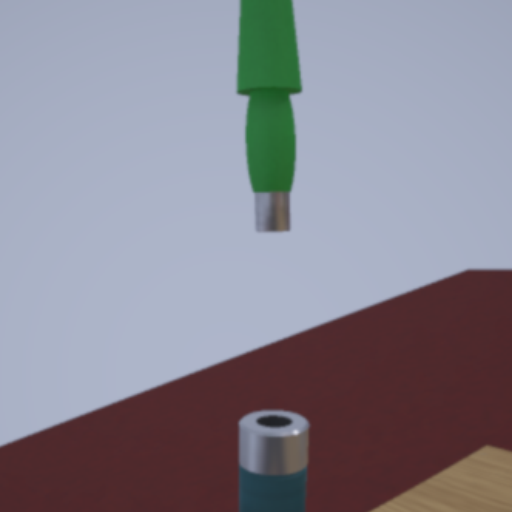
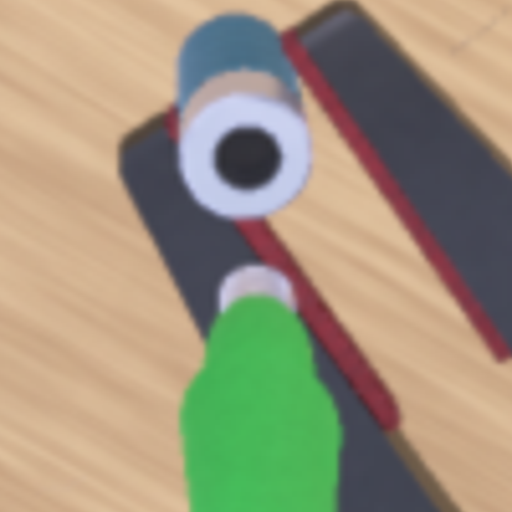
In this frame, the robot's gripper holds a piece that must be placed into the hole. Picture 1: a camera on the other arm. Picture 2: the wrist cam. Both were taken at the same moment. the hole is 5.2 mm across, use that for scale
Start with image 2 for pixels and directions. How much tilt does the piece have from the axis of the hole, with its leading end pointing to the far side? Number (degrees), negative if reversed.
0
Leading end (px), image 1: (272, 231)
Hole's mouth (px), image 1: (274, 421)
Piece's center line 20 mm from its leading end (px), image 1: (269, 89)
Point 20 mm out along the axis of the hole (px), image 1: (276, 287)
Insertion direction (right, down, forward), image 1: [0.00, 0.96, 0.28]
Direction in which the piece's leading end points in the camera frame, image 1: [0.03, 0.97, 0.26]
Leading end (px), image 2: (256, 298)
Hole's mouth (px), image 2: (247, 158)
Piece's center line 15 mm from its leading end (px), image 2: (258, 394)
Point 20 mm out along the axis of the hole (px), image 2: (260, 253)
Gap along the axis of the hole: 27.9 mm
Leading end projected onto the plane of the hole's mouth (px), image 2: (238, 159)
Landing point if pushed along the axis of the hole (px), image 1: (270, 420)
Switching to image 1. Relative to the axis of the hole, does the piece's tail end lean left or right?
Left
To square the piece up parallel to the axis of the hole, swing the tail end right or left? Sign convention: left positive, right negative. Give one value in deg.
-2
